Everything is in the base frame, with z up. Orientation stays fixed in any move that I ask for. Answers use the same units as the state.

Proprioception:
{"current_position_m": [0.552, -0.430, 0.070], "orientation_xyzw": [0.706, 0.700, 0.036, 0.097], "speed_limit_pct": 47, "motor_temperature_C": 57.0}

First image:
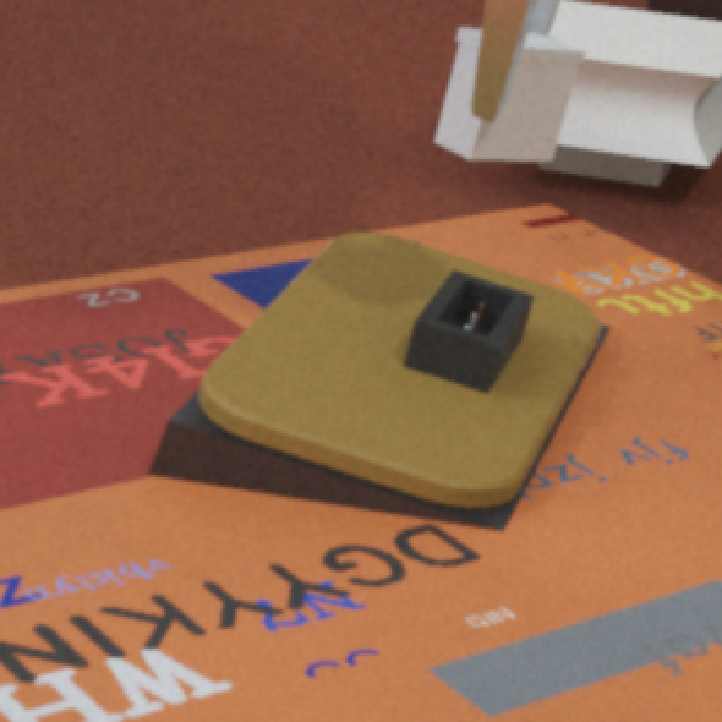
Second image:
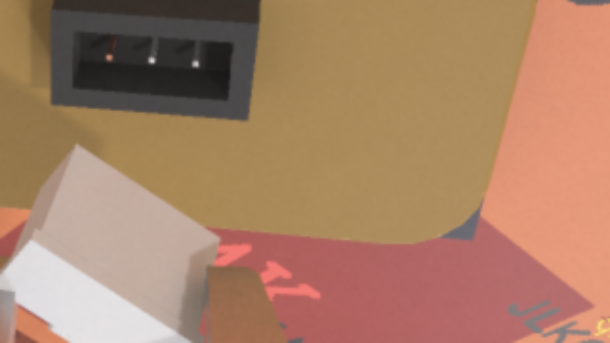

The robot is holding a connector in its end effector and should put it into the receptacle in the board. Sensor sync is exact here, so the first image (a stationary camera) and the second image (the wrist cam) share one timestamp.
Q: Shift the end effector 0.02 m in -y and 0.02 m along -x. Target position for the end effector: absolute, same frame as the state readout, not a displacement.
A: [0.532, -0.450, 0.070]
